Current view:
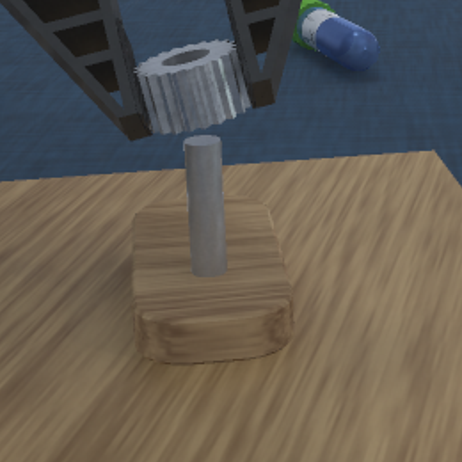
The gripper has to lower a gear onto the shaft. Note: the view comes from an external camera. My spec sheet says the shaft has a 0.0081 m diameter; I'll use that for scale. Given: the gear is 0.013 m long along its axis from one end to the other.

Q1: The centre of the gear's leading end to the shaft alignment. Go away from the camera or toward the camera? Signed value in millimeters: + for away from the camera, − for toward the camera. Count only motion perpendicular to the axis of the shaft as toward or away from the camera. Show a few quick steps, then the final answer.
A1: Leading end at x=200, y=114, shaft at x=202, y=140
Gap along the axis ≈ 7.4 mm
Pushed straight on, it lands at x=202, y=147
Its miss has a component of 7.0 px toward the camera
Scale that way ≈ 1.3 px/mm
Offset = 7.0 / 1.3 = 5.4 mm
Answer: +5.4
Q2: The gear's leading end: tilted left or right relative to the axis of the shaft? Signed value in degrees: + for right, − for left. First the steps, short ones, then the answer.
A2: Leading end at x=200, y=114
10 mm back along its center line: x=189, y=70
If it were straight, that would be at x=198, y=69
The difference has a component of 9.2 px left
At about 4.7 px/mm, that's 9.2 / 4.7 = 2.0 mm
Its top leans asin(2.0 / 10) = 12° that way, so its leading end points right
Answer: +12
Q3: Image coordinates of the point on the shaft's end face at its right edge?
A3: x=220, y=139
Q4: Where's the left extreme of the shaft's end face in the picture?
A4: x=183, y=141
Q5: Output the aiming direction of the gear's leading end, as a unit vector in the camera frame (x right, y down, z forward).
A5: [0.23, 0.94, 0.24]
